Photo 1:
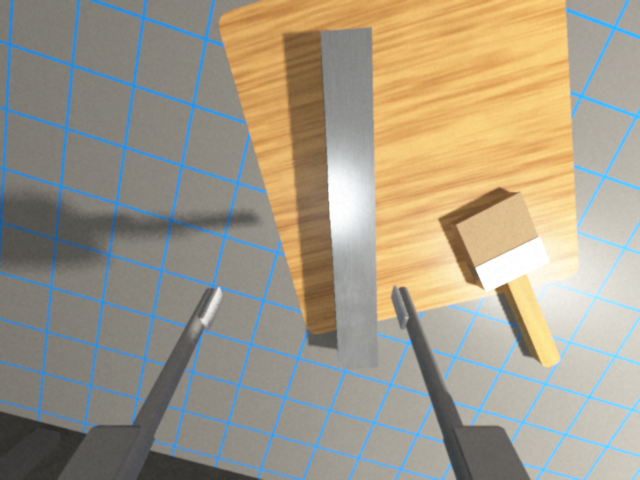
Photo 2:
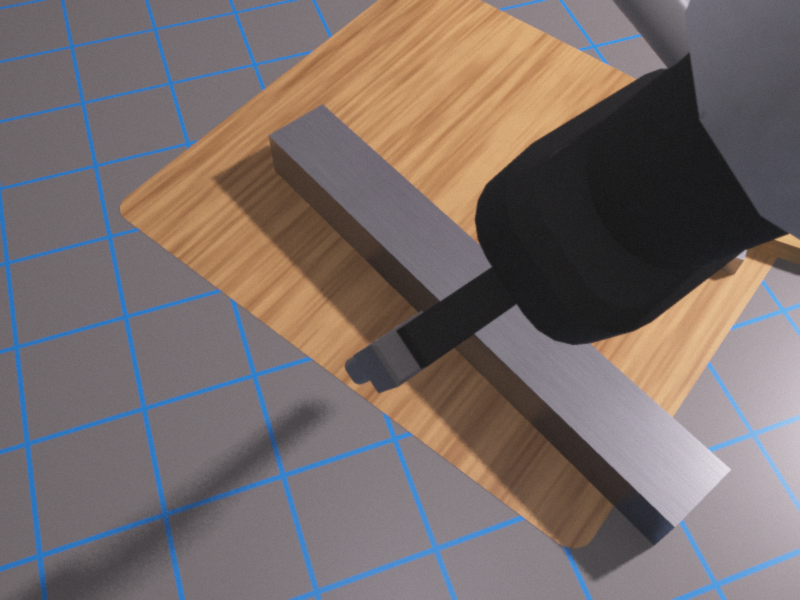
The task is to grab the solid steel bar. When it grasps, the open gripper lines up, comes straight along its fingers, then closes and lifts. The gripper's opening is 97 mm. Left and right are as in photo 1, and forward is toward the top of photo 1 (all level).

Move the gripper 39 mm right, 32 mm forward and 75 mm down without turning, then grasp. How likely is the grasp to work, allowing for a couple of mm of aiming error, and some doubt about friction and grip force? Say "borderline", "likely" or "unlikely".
borderline
